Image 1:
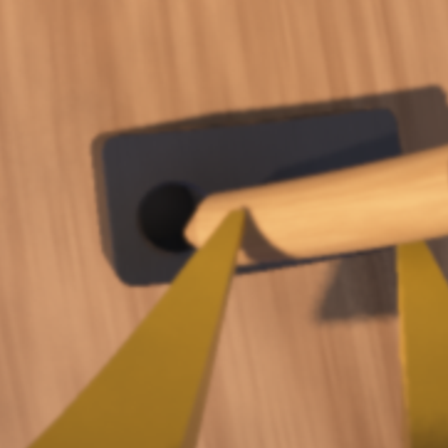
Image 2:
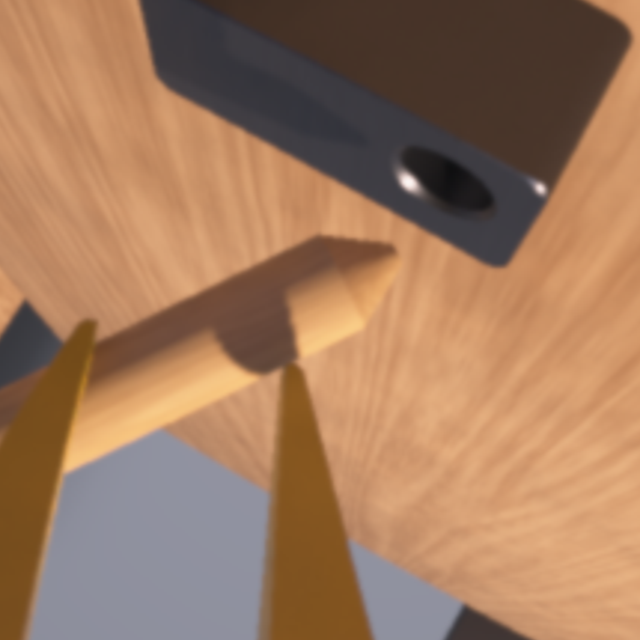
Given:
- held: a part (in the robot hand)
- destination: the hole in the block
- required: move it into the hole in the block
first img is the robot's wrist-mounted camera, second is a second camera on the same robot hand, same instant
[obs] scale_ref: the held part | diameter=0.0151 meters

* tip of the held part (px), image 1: x=192, y=233
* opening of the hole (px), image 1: x=177, y=219
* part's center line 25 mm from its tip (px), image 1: x=285, y=221
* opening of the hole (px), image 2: x=443, y=184
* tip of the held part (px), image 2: x=396, y=254
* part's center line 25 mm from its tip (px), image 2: x=240, y=329
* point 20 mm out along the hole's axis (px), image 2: x=378, y=292
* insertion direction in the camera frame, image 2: [0.49, -0.82, 0.30]
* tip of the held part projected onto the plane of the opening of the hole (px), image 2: x=441, y=179
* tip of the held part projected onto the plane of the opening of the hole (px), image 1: x=179, y=225
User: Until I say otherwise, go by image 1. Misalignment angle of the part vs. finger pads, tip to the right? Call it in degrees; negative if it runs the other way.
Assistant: -51
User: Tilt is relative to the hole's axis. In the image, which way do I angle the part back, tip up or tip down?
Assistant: Tip up
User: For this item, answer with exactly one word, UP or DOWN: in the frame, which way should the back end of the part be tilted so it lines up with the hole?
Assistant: DOWN
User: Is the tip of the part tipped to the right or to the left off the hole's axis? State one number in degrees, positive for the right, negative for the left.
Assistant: -32
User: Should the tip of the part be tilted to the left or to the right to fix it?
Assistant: The tip should be tilted to the right.
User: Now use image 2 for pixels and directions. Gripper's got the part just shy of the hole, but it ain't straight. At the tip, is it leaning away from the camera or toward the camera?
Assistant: Toward
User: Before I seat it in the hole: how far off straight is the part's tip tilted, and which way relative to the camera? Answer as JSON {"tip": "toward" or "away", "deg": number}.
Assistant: {"tip": "toward", "deg": 12}
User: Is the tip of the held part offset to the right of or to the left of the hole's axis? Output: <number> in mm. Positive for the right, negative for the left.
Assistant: -0.6
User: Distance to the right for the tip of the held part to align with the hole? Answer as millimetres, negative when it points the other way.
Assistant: 0.6
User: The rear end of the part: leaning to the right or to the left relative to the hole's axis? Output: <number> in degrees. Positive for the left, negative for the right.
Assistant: 33
